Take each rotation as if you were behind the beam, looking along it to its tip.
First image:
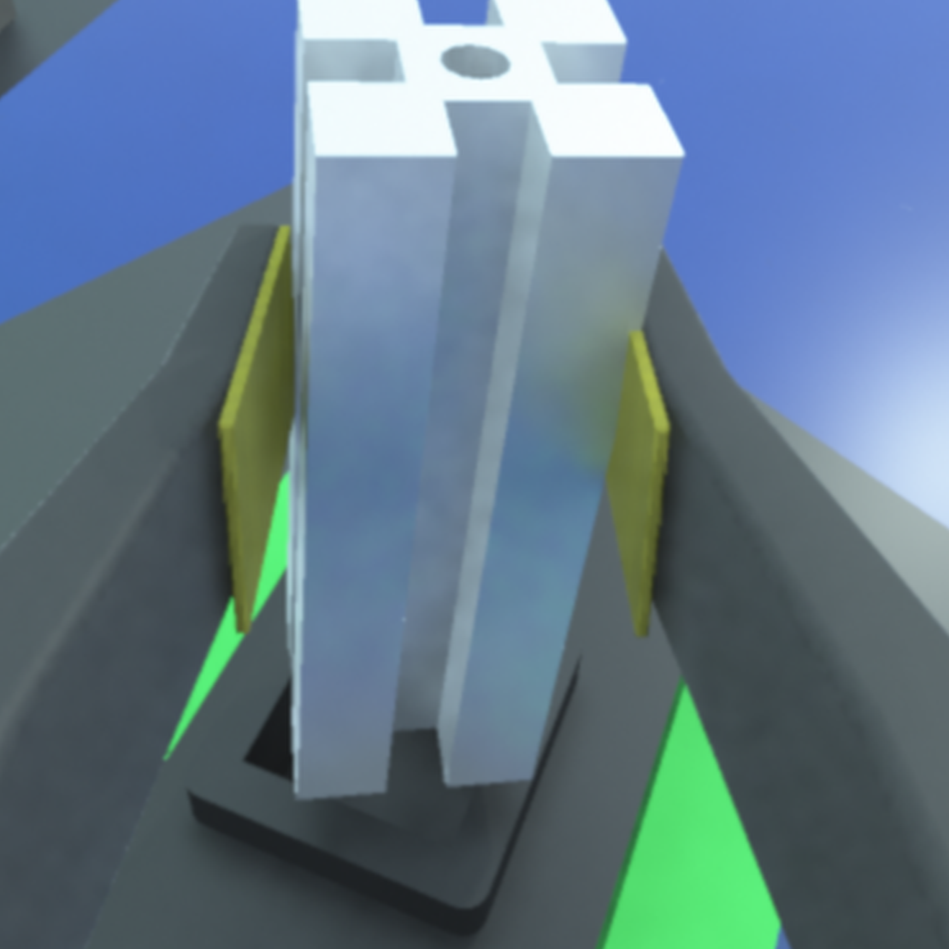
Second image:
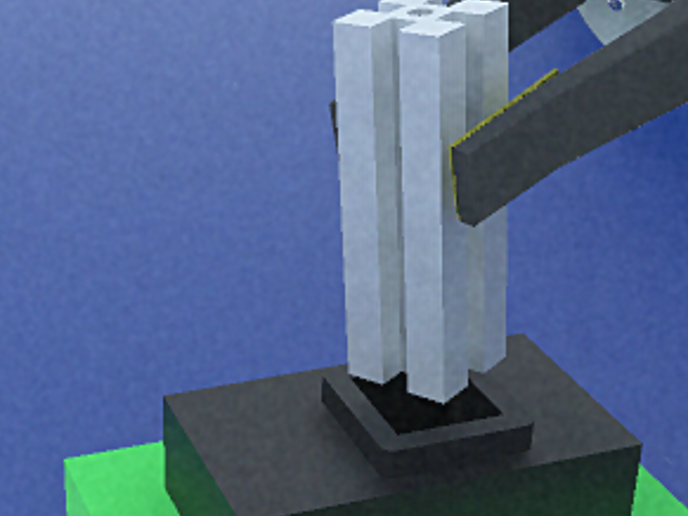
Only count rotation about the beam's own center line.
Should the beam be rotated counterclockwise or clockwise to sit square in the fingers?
clockwise
